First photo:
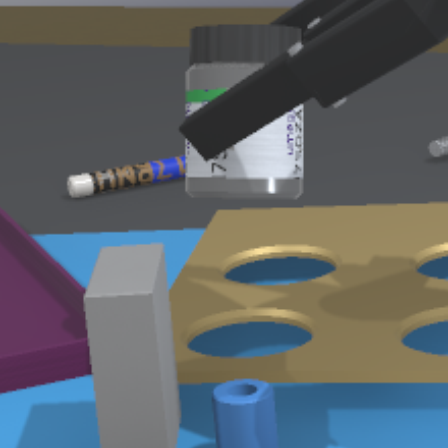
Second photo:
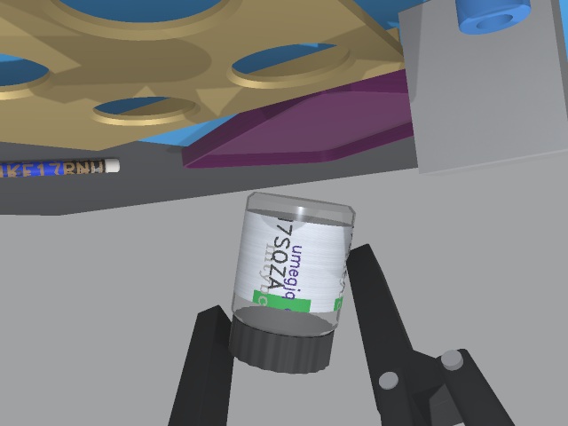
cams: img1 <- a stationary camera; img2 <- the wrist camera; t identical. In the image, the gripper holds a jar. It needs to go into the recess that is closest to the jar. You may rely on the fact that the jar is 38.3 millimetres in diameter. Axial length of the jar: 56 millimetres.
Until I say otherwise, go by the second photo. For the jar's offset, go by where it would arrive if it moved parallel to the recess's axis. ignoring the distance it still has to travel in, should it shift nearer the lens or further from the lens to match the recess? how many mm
further from the lens, 2 mm
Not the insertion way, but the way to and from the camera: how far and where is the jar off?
2 mm too close to the camera
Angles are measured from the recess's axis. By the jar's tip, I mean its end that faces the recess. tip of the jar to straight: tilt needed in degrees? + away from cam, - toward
+5°
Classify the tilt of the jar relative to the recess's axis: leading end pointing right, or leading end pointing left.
right
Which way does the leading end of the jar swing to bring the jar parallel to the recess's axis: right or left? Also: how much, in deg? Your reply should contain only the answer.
16° left
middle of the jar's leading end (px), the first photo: (243, 197)
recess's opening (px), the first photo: (248, 332)
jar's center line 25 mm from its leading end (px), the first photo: (244, 121)
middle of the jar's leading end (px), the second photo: (302, 199)
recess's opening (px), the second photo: (291, 68)
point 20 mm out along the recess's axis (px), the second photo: (298, 124)
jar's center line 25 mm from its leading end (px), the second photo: (291, 269)
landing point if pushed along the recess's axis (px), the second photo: (286, 68)
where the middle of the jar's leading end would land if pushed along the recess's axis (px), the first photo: (255, 331)
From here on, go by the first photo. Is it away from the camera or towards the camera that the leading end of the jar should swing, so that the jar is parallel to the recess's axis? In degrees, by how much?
15° away
